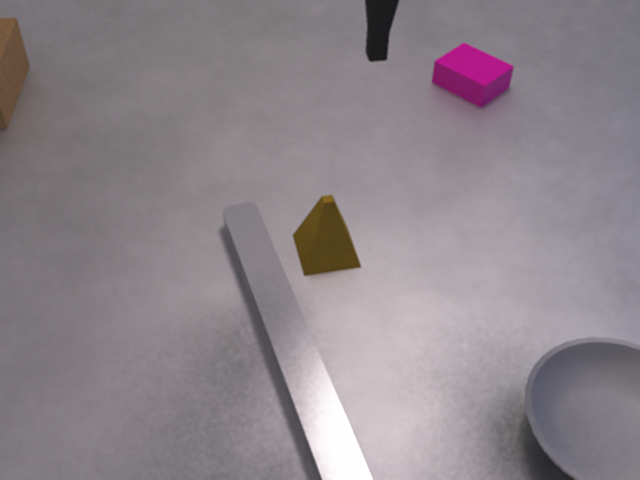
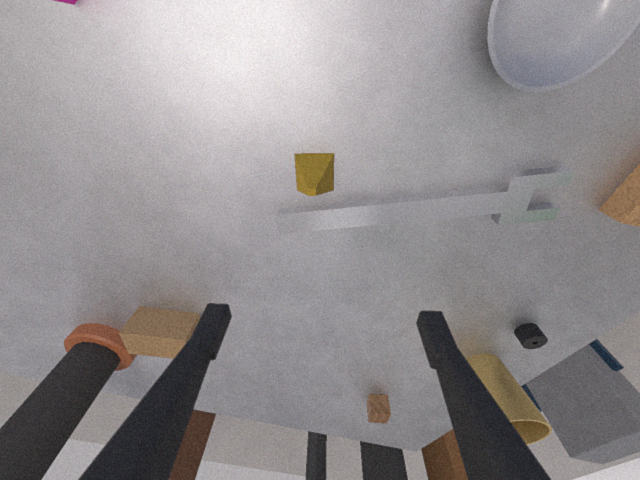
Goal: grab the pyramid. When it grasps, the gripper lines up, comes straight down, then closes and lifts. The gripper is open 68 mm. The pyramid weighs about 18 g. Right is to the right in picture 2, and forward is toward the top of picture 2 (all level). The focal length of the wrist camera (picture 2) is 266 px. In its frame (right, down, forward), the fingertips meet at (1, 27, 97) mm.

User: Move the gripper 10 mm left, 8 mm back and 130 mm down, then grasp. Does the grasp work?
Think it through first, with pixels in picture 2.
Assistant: Open fingertips: (270, 187) and (357, 189)
Their height above the table: 34 mm
Way in: clear.
The fingers overlap it by 8 mm from their tips.
Width at the pads: 10 mm
Once gripped, the pads press on it about 20° from head-on.
Weight: about 18 g
Center of mass: (314, 177), 0 mm horizontally from the middle of where it's gripped
The pads can hold that.
Answer: Yes.

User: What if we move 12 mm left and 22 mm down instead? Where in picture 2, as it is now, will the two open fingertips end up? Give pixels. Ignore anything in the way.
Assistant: (219, 270) and (376, 275)
